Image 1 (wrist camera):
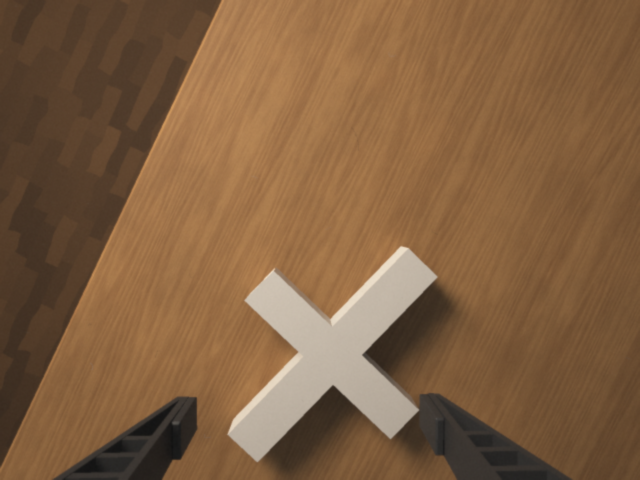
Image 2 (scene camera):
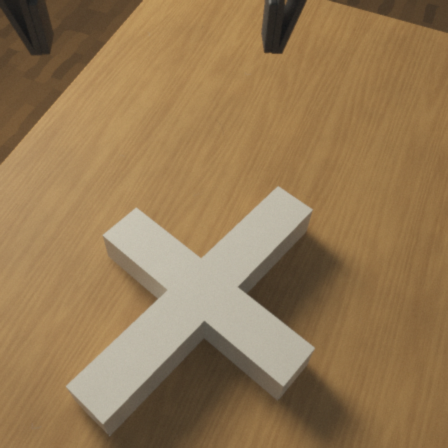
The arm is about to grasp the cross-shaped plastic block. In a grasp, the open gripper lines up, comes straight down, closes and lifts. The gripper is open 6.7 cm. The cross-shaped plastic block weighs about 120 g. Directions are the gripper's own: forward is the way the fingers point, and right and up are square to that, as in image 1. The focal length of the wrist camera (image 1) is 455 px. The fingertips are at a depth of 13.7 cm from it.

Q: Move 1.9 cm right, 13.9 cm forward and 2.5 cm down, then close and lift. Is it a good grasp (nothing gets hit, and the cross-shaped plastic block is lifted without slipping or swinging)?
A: Yes

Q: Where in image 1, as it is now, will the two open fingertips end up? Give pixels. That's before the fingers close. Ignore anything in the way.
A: [285, 357] and [394, 356]

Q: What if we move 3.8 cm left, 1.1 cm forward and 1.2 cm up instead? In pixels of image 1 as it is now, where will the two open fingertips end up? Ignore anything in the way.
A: [86, 362] and [294, 360]

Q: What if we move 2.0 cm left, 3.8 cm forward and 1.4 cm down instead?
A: [170, 408] and [344, 406]

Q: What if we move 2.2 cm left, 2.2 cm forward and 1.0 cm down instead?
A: [148, 414] and [340, 412]

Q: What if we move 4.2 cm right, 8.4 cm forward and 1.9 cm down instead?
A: [326, 378] and [462, 376]
